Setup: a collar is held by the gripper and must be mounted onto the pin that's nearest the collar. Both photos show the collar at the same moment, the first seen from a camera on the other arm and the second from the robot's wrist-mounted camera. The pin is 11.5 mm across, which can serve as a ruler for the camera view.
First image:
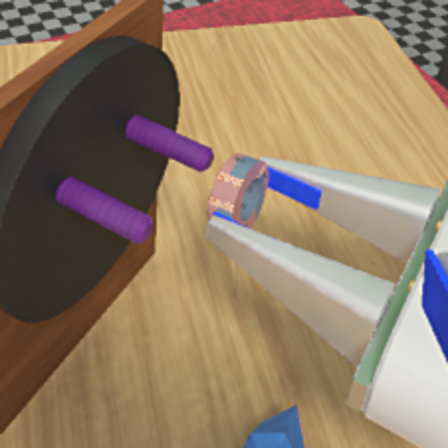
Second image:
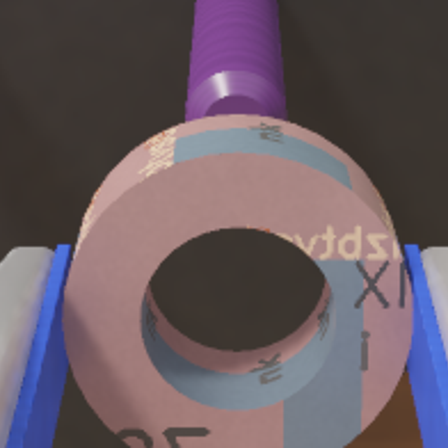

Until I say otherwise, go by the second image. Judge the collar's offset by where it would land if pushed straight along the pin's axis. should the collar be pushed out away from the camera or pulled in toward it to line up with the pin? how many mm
pulled in toward the camera, 12.1 mm
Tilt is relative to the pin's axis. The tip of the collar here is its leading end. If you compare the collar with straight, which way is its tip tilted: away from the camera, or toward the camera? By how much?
Away from the camera, 6 degrees
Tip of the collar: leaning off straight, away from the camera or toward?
Away
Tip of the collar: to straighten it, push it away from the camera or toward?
Toward
